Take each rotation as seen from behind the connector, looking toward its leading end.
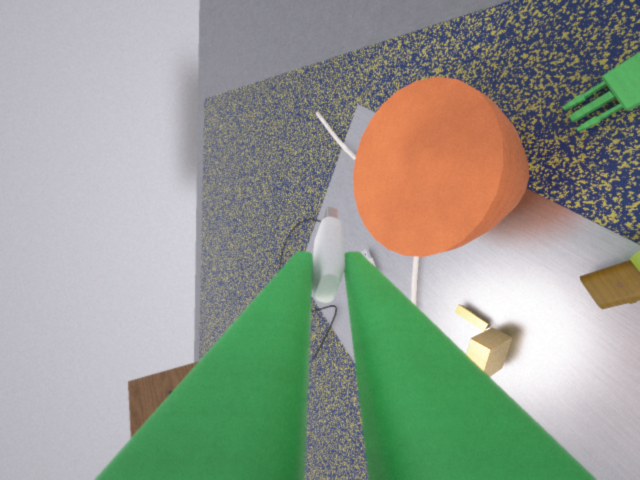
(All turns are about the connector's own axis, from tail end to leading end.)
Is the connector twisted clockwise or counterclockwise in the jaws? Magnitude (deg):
17 degrees clockwise
